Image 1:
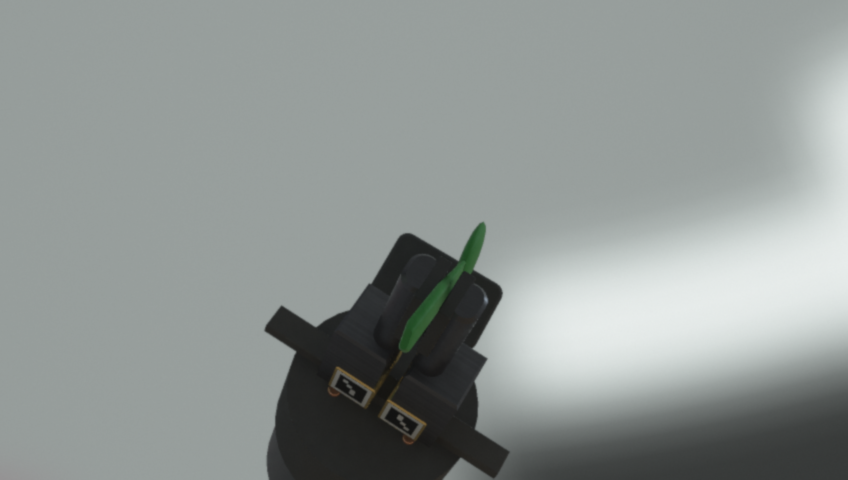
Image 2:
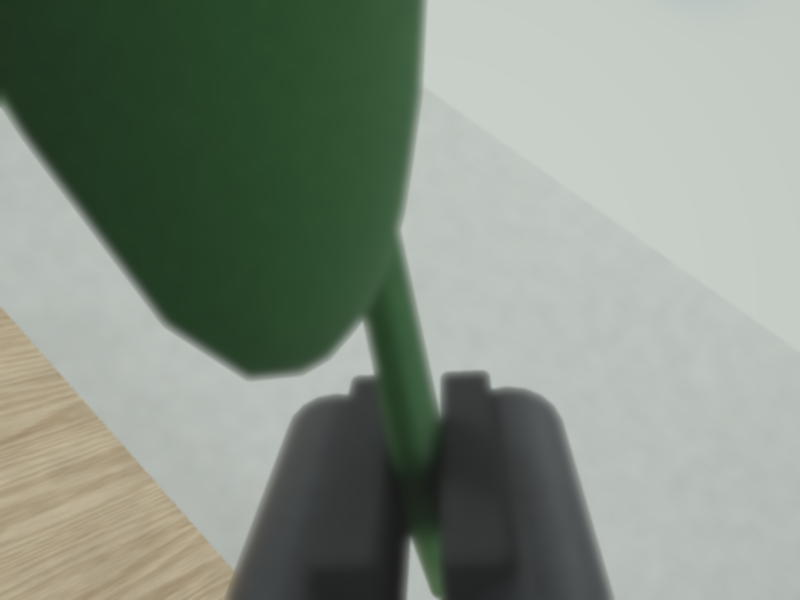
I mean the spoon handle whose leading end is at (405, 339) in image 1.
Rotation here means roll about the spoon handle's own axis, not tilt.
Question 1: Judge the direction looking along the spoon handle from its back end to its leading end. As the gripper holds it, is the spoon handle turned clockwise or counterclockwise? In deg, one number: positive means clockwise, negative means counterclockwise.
+11
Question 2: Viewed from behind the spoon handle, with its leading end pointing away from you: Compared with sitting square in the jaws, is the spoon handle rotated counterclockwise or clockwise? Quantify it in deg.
Clockwise, 11°
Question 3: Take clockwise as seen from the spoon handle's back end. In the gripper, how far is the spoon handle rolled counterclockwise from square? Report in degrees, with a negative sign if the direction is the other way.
-11
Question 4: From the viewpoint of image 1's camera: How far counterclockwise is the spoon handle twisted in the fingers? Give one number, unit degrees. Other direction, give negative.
+11
